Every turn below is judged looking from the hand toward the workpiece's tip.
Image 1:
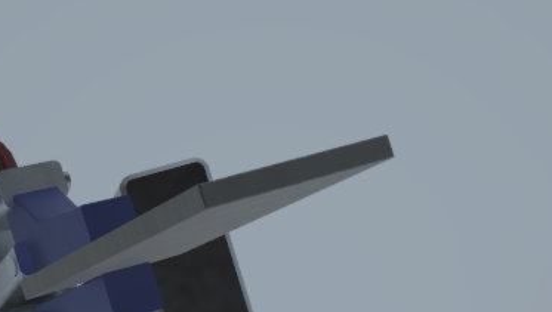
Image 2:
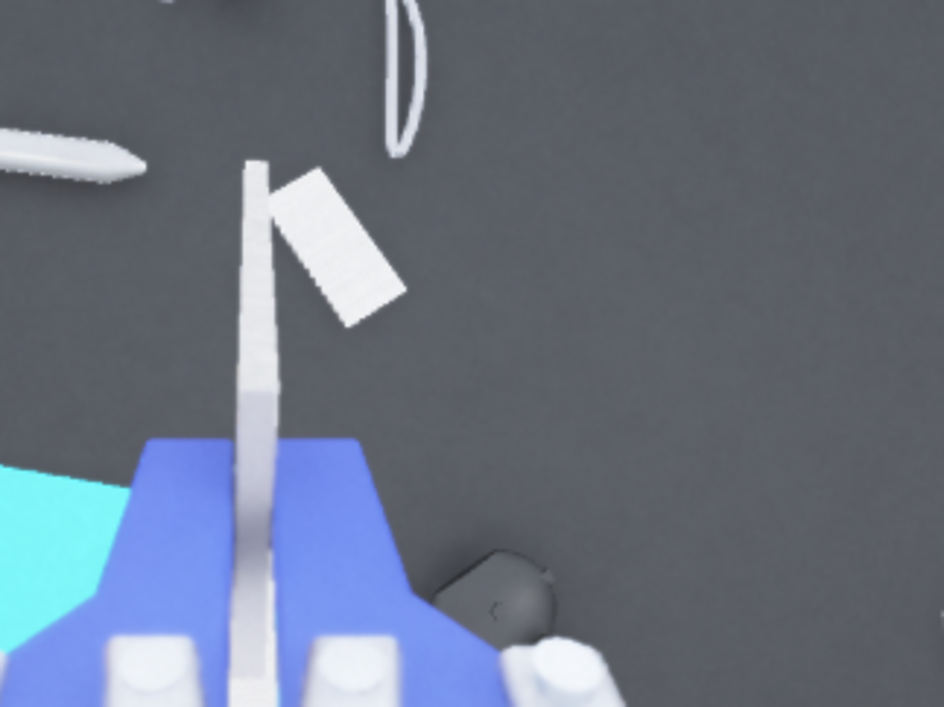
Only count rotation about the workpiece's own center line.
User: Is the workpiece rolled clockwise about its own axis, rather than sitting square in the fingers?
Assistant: yes
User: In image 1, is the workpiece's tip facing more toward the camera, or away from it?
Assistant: toward
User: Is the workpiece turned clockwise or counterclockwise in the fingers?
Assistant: clockwise
